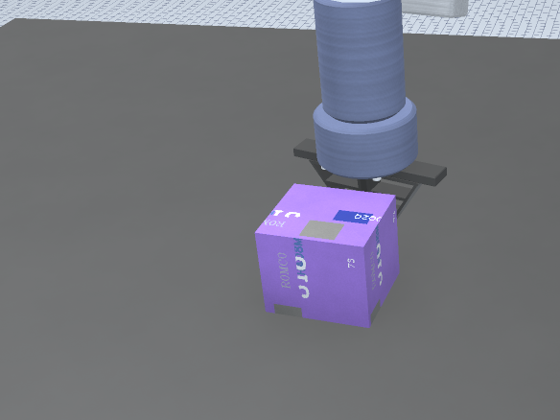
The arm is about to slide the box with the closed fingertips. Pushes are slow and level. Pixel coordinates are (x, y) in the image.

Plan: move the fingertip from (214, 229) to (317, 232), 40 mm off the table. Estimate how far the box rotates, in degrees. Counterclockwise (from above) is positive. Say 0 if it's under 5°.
0
